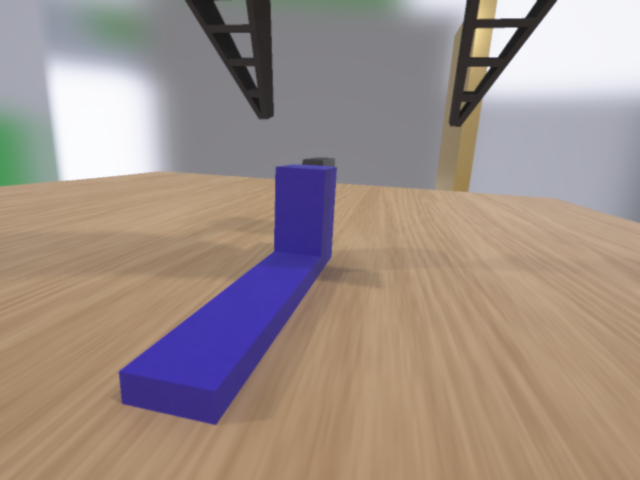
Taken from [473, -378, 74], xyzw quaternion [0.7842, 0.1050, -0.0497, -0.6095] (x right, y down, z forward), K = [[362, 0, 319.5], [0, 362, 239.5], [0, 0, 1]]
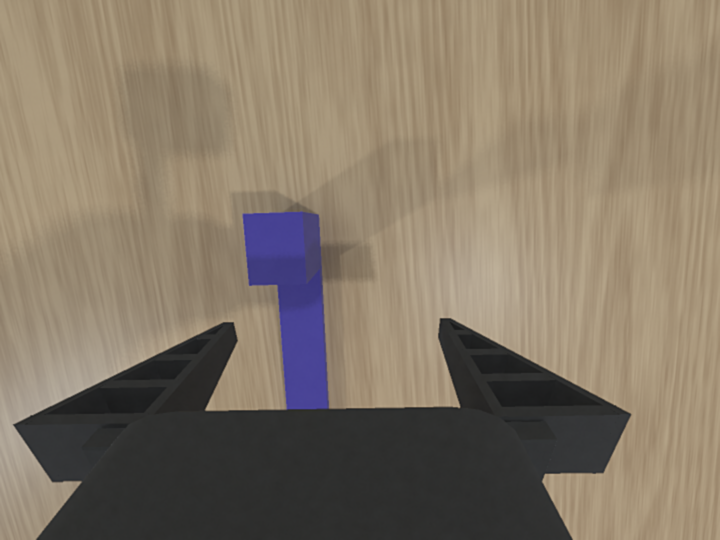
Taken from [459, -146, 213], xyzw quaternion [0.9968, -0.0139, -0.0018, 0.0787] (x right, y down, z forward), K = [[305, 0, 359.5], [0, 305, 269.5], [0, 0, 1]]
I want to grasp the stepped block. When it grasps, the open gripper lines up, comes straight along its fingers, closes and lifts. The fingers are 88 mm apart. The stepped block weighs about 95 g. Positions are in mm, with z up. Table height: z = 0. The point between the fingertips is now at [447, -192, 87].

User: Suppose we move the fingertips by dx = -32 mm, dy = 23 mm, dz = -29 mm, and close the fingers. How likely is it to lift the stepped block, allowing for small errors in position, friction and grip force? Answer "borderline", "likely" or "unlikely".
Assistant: likely

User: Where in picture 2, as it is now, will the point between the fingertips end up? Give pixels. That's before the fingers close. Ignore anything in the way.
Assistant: [277, 269]

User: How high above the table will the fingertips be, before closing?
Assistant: 58 mm

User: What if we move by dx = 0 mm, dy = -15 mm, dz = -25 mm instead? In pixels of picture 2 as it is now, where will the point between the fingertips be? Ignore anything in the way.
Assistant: [341, 340]

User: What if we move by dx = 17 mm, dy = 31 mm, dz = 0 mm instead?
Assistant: [374, 258]

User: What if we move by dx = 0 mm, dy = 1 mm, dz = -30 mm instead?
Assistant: [341, 307]

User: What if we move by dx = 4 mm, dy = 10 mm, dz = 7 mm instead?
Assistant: [345, 312]

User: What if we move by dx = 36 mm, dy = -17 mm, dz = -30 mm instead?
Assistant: [409, 338]

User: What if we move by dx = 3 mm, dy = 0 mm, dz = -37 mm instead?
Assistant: [347, 305]

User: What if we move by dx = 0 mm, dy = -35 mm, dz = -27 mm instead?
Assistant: [343, 373]

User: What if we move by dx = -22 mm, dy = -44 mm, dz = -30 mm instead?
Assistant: [305, 387]
